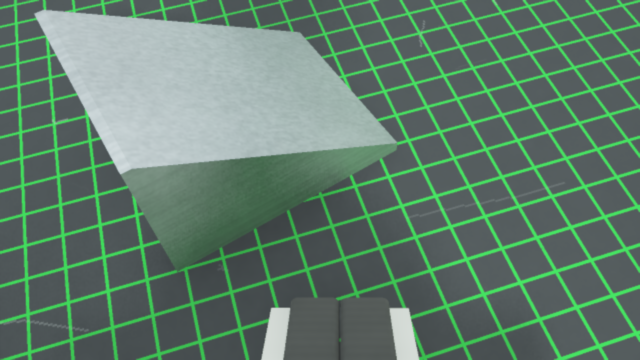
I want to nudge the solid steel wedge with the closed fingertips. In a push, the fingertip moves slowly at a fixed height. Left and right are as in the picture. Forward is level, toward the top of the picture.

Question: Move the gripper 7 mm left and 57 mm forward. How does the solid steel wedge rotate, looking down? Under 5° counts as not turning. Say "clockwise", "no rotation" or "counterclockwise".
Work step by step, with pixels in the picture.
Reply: The push goes from [339, 324] to [306, 104].
In the picture, it goes mostly up.
The center of mass is at [205, 123]. Projected to the push's height, it's at [211, 142].
The push's line passes right of the center of mass.
Pushing up, right of the center of mass, turns it counterclockwise.
Answer: counterclockwise

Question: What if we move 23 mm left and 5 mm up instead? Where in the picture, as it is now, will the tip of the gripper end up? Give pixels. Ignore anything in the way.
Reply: [221, 316]

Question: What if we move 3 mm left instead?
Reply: [326, 324]

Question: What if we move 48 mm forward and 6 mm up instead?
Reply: [336, 115]

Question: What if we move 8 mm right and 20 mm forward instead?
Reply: [375, 235]
